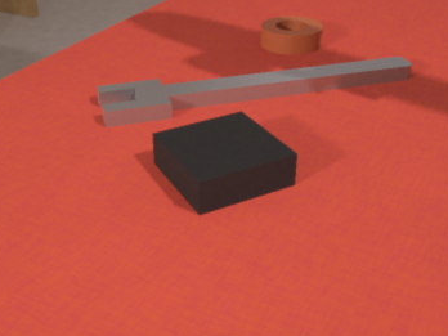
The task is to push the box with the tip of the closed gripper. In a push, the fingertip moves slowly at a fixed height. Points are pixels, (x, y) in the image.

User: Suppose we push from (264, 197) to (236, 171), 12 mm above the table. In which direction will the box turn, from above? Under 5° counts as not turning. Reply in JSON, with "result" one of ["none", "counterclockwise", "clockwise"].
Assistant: {"result": "none"}
